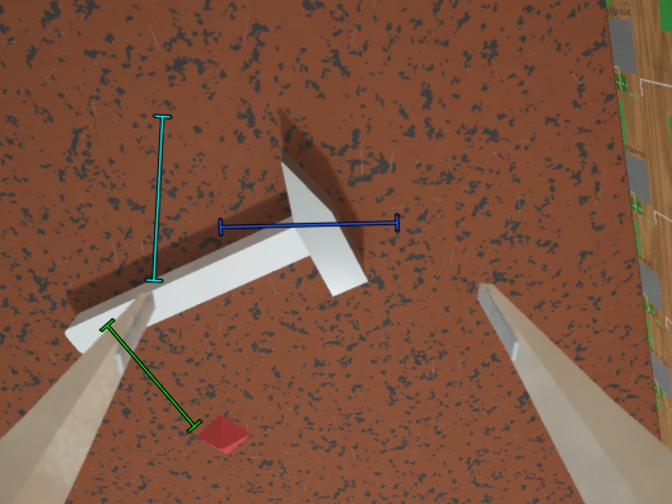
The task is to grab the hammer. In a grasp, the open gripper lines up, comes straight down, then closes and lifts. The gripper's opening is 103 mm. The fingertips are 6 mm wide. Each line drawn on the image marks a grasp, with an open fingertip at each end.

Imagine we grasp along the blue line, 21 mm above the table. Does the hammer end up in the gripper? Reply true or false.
true
